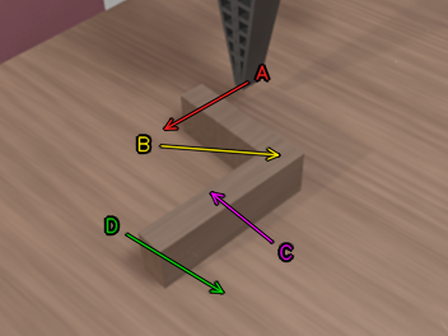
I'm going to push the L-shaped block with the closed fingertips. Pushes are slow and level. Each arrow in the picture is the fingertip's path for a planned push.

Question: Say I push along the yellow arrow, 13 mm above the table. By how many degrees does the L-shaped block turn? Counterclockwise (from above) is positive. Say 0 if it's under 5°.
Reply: -34

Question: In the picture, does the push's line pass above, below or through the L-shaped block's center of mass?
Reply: Above it

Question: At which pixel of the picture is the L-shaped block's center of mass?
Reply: [228, 176]

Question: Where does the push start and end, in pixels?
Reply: From [161, 146] to [278, 155]
